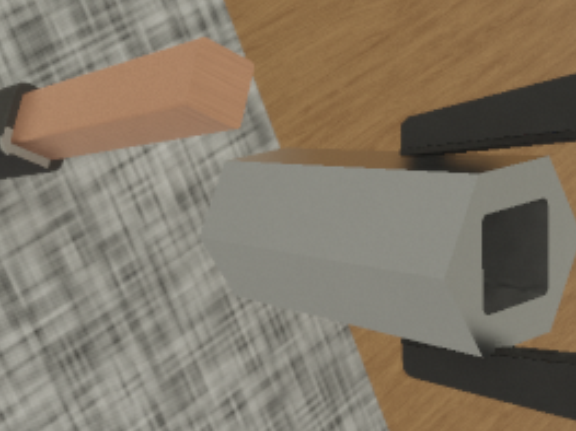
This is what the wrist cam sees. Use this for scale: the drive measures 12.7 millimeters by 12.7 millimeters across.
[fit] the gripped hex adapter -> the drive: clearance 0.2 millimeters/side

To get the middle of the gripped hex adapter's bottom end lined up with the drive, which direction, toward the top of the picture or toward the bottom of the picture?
up
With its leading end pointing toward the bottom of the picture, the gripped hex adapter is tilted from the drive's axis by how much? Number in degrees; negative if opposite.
-7
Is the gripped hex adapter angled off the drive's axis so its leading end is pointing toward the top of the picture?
yes
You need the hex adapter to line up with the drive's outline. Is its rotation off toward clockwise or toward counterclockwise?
It's off toward counterclockwise.
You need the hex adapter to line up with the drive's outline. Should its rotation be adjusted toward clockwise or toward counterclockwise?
It should be adjusted toward clockwise.
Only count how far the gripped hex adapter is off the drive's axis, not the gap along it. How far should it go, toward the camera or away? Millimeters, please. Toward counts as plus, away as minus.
+3.2 mm
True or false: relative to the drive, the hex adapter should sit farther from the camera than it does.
False
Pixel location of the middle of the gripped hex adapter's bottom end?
x=259, y=221
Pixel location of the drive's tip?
x=220, y=83
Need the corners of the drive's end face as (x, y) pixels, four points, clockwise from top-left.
x=201, y=35, x=255, y=63, x=239, y=130, x=184, y=104
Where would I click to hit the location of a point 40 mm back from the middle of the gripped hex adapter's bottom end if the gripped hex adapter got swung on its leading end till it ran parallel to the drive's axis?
x=490, y=213
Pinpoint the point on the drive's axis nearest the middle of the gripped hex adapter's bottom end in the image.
x=228, y=81
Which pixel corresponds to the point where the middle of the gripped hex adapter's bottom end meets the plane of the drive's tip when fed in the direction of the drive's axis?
x=251, y=221
